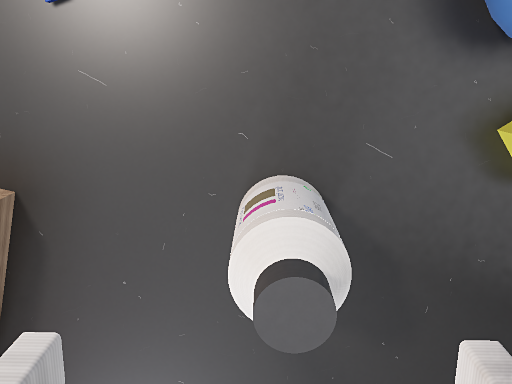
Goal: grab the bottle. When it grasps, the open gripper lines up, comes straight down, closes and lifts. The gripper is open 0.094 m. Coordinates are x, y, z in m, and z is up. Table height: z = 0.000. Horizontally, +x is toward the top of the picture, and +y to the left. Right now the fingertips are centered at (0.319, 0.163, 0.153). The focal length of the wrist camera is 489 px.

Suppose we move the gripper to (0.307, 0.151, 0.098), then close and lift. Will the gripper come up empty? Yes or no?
No

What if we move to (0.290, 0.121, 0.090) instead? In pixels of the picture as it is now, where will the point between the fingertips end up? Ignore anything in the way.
(371, 334)

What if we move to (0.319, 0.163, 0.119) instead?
(260, 297)
